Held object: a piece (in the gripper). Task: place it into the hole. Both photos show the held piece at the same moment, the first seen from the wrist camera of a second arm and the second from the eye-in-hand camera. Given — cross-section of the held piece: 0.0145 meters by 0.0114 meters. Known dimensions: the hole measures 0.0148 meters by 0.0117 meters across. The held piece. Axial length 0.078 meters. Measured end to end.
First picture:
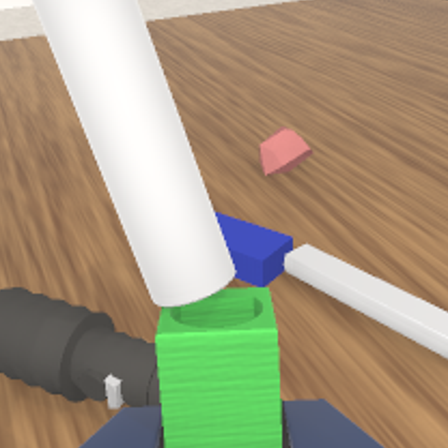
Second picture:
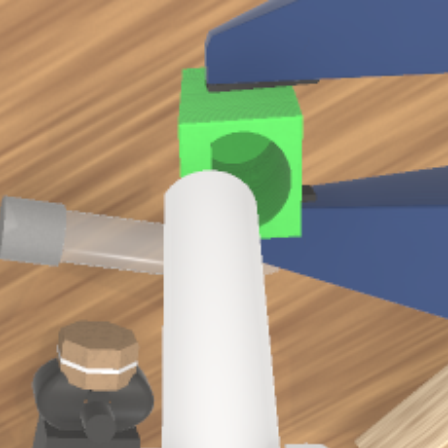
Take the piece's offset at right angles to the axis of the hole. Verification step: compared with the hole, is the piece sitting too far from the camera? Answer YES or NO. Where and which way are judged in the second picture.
YES

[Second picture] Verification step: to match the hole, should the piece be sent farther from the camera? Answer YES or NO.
NO

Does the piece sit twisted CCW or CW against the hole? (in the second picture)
It sits twisted 25° CCW.

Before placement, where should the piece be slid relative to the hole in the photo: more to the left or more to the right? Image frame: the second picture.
It should be slid more to the right.

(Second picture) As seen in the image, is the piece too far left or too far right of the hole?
Too far left

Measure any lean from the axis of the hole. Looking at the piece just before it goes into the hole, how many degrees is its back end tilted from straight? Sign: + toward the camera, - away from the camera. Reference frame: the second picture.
-16°
